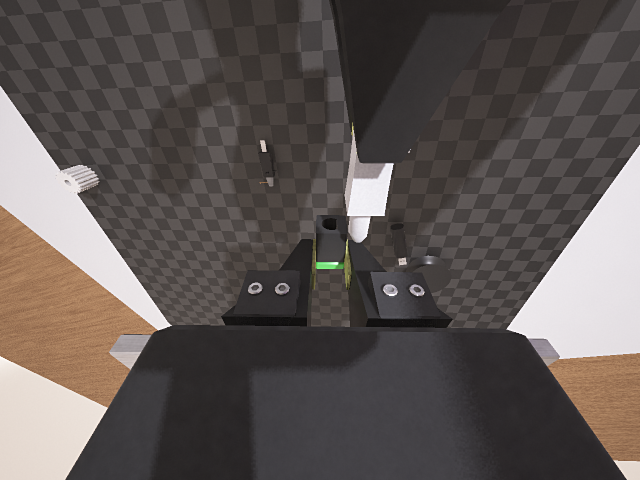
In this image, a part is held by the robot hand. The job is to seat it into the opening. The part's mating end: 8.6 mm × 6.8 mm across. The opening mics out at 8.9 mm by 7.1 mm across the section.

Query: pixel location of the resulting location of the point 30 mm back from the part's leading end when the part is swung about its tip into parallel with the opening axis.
(368, 168)

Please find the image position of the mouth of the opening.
(331, 223)

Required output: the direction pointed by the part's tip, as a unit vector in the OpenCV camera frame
[-0.01, 0.72, 0.69]

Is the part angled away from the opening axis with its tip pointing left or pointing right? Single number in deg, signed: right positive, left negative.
0.1

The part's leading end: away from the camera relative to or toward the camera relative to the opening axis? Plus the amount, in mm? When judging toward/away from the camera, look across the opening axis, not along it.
Toward, 11 mm

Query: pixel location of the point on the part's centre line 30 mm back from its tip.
(368, 171)

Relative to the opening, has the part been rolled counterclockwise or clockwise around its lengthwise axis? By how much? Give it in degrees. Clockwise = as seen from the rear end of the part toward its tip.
Counterclockwise, 0.3°

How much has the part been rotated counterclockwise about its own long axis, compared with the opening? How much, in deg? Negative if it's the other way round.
0.3

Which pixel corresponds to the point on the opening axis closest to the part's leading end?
(331, 221)

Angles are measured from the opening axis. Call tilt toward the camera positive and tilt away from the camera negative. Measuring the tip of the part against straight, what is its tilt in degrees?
-3.0°

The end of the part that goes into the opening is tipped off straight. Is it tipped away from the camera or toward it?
away

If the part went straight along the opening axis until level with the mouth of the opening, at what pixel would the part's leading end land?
(357, 242)

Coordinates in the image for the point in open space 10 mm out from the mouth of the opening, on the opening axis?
(332, 204)

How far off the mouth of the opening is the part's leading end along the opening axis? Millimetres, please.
1 mm

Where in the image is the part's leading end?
(357, 239)
